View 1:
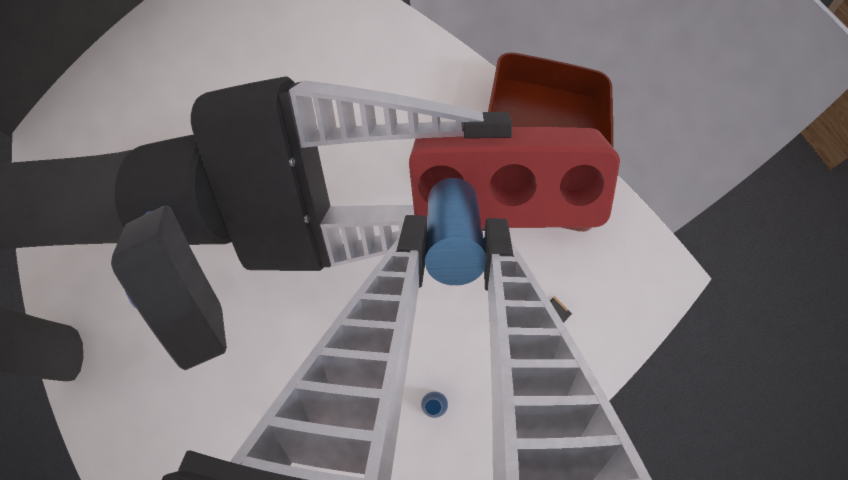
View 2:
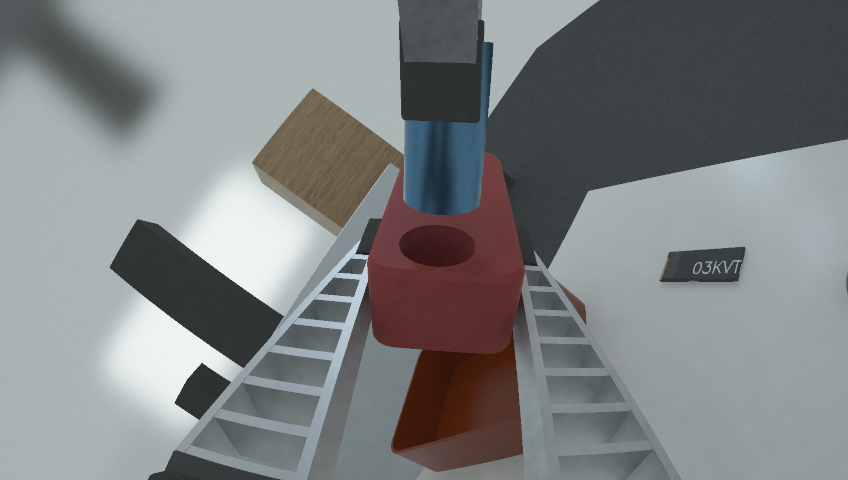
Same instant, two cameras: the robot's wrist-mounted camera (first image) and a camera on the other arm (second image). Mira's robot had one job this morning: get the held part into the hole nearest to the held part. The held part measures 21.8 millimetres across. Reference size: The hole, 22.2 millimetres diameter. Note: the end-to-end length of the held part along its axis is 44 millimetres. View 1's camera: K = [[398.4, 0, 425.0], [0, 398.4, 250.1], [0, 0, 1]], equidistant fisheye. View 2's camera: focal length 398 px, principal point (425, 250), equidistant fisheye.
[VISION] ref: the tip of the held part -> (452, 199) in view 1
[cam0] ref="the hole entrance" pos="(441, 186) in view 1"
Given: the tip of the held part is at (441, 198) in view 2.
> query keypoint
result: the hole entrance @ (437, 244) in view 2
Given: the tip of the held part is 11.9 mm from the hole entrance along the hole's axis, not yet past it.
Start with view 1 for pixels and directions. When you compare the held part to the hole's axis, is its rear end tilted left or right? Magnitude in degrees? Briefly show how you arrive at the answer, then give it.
Tip at (452, 199)
30 mm back along its center line: (454, 239)
If it were straight, that would be at (450, 238)
The difference has a component of 4.2 px right
At about 2.64 px/mm, that's 4.2 / 2.64 = 1.6 mm
Its rear end leans asin(1.6 / 30) = 3° that way, so its tip points left
=> 3° right
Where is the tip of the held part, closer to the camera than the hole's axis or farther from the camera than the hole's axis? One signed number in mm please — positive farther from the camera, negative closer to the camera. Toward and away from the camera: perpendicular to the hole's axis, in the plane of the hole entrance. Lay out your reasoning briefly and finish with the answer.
View 1: tip at (452, 199), hole at (441, 186)
View 2: tip at (441, 198), hole at (437, 244)
Let g be the gap along the axis, d the offset away from view 1's camera, and s the offset to the right in view 1
s ≈ 5.5 mm
In view 1 it looks 5.1 mm out along the axis: 0.46 g + 0.89 d - 0.03 s = 5.1
In view 2 it looks 12.9 mm out along the axis: 0.84 g - 0.08 d + 0.53 s = 12.9
Solving: g = 11.9 mm, d = -0.2 mm
=> -0.2
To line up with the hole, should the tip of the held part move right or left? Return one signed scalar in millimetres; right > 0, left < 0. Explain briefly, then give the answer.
Tip at (452, 199), hole at (441, 186)
Gap along the axis ≈ 11.9 mm
Pushed straight in, it lands at (453, 187)
Its miss has a component of 11.7 px right
Scale that way ≈ 2.15 px/mm
Offset = 11.7 / 2.15 = 5.4 mm
=> -5.4
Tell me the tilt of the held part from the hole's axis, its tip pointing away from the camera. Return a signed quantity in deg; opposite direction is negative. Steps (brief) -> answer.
If it were straight, the held part would be seen about 29° from end-on
It's seen about 30° from end-on
Its rear end leans 30 - 29 = 1° farther from the camera, so its tip points closer to the camera
=> -1
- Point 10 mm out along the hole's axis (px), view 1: (440, 197)
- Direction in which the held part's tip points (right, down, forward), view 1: [0.03, -0.60, 0.80]
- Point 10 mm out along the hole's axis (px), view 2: (439, 213)
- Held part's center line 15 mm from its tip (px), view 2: (444, 147)
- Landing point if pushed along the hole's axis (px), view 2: (440, 234)
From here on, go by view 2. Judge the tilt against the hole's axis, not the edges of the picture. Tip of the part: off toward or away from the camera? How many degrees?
Toward, 3°
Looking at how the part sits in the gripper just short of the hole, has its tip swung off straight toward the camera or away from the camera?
Its tip has swung 3° toward the camera.
